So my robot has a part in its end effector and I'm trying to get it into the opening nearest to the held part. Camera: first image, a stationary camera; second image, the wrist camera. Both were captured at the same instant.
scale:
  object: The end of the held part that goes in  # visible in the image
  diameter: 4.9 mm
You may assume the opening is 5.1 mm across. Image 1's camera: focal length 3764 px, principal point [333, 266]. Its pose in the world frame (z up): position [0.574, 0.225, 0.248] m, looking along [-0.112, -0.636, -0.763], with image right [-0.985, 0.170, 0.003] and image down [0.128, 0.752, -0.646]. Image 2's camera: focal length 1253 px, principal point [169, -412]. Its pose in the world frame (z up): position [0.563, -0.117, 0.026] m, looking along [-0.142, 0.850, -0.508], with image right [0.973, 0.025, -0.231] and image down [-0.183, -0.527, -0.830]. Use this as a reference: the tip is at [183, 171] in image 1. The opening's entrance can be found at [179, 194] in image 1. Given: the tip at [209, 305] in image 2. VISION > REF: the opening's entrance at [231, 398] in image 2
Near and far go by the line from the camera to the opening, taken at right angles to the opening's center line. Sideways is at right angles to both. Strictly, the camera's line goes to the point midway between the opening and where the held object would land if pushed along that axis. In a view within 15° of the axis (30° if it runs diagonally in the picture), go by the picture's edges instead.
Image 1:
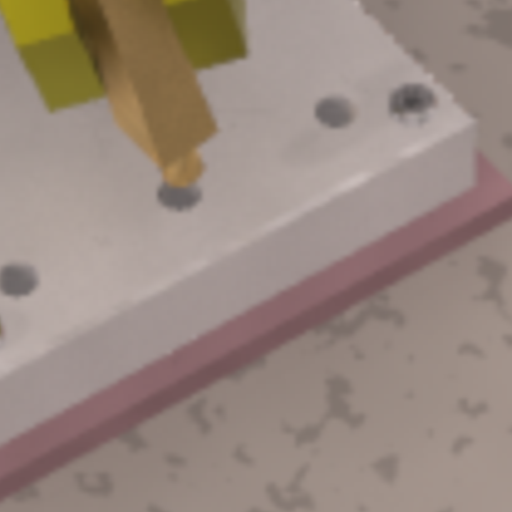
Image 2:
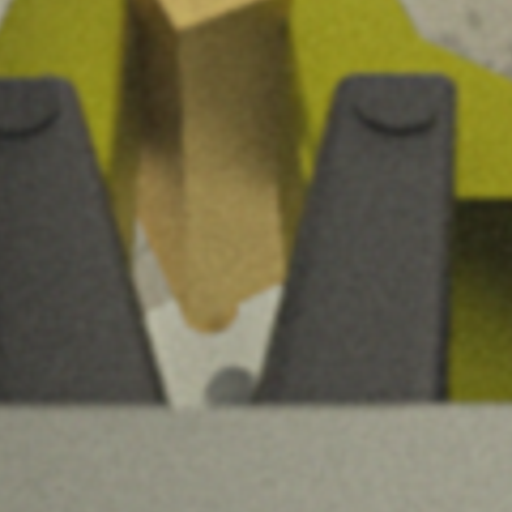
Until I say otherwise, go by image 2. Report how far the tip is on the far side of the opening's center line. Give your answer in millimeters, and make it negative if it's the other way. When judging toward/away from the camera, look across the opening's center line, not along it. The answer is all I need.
3

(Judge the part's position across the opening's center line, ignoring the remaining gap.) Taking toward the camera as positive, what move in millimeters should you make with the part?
3 mm

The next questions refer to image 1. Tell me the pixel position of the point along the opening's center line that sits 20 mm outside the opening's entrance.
[174, 76]

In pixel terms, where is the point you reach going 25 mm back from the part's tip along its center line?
[131, 29]

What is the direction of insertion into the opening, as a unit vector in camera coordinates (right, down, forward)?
[0.00, 0.65, 0.76]

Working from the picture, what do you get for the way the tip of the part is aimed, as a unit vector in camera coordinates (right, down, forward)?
[0.20, 0.60, 0.78]

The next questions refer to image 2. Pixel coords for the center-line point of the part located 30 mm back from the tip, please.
[205, 61]

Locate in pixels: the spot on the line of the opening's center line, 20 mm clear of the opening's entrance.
[175, 262]

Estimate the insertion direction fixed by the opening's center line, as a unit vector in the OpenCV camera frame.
[0.23, 0.83, 0.51]

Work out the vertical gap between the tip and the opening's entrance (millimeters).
8 mm

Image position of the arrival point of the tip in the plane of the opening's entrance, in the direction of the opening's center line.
[229, 355]

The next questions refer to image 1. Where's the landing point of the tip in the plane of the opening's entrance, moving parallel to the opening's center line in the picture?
[185, 215]

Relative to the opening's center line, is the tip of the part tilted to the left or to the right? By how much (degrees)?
Right, 12°
